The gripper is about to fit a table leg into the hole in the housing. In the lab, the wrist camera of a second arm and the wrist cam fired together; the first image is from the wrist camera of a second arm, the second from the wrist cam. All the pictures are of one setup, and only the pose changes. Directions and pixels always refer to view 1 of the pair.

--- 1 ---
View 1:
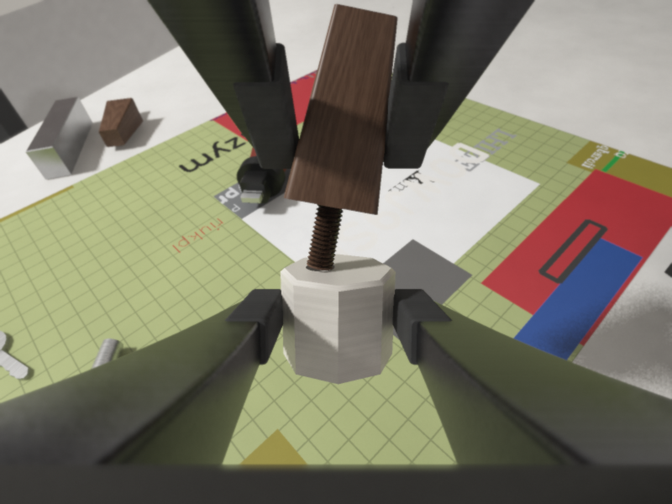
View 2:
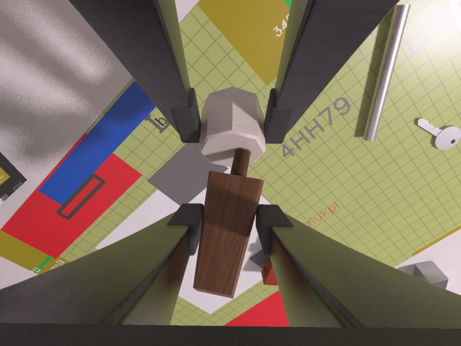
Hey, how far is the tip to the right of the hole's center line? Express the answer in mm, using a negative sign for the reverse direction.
0
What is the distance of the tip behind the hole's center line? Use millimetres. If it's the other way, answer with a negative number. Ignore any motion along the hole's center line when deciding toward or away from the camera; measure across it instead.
-2
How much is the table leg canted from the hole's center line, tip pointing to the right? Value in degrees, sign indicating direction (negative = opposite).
-10
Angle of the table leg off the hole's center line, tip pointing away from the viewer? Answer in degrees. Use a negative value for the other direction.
-1
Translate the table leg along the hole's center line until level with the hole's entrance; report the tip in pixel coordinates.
(319, 269)
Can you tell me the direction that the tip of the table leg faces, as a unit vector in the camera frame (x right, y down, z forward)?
[-0.18, 0.96, 0.23]

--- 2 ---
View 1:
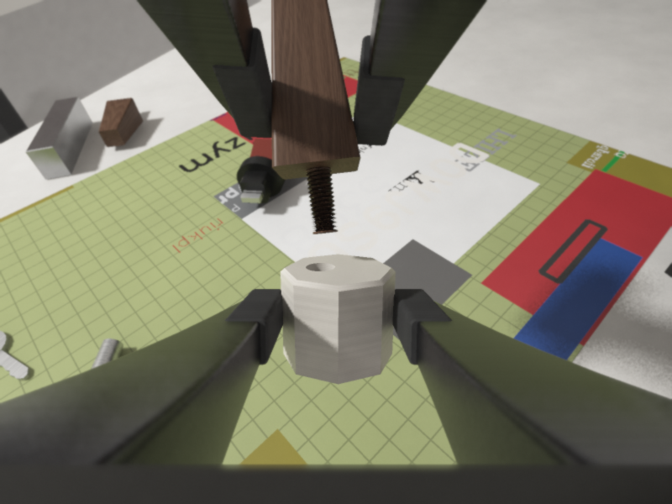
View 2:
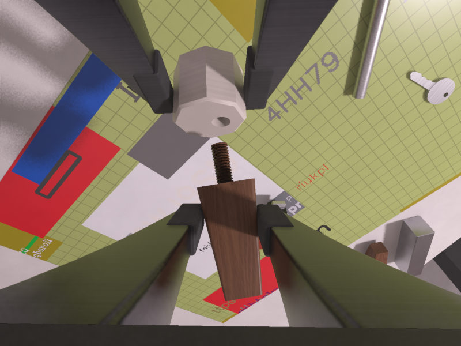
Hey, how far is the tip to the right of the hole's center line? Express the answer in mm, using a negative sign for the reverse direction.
2
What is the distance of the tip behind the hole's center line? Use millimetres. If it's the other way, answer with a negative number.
4
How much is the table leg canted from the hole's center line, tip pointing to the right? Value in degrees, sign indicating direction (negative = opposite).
6
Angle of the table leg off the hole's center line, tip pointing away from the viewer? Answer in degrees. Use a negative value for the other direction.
-13
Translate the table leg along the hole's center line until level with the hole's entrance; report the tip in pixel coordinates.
(325, 263)
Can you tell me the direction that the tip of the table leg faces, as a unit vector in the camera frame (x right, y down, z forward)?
[0.11, 0.99, 0.03]
